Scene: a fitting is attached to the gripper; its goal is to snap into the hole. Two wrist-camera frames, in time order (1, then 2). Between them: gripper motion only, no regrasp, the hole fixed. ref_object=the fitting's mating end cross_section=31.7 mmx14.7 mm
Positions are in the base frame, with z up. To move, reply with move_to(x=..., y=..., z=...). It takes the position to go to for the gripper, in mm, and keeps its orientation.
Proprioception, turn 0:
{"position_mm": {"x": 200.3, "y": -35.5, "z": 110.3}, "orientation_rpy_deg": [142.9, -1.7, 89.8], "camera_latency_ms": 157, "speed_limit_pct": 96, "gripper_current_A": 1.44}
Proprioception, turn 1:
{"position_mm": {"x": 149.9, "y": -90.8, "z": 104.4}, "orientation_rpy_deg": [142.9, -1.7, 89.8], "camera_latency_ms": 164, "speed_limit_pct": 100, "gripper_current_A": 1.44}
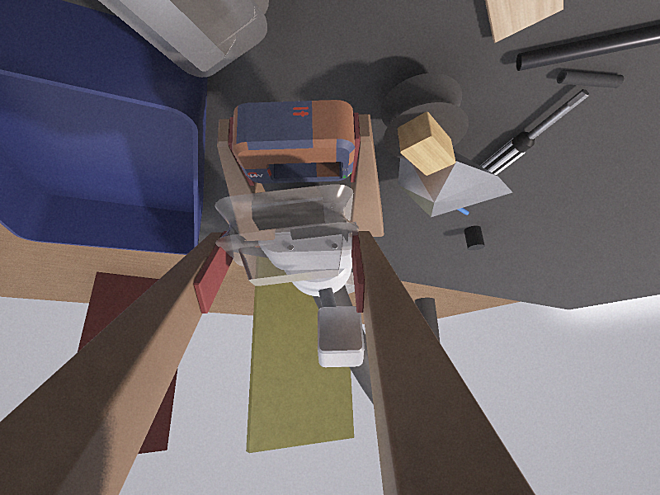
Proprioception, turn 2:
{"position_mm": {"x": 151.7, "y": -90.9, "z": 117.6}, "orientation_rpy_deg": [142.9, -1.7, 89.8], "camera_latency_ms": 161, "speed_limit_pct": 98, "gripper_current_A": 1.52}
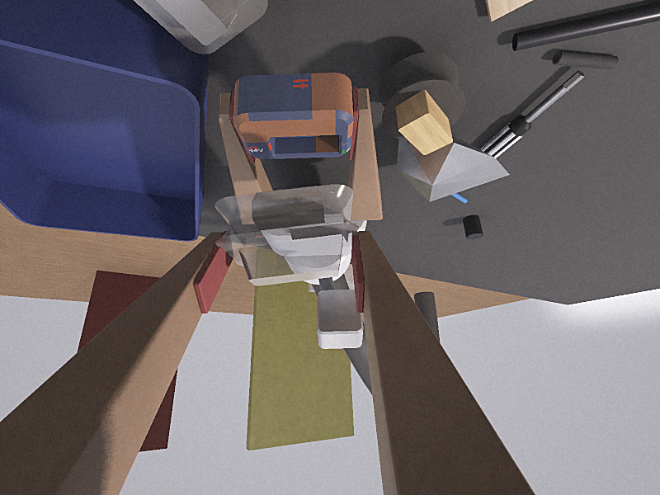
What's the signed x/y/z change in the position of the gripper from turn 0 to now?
{"x": -48.6, "y": -55.4, "z": 7.3}

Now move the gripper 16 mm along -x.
move_to(x=135.7, y=-90.9, z=117.6)
